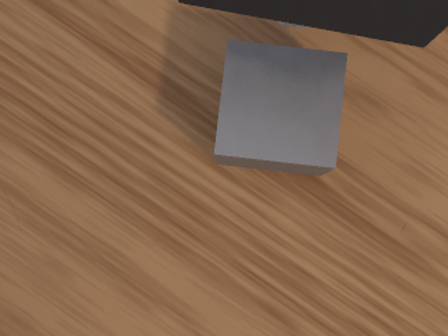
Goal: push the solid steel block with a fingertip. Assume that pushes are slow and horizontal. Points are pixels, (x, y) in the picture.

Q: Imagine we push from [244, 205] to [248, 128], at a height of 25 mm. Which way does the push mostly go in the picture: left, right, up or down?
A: up

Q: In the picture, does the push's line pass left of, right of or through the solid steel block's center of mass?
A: Left of it

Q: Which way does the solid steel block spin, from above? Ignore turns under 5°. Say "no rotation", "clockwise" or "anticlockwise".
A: clockwise
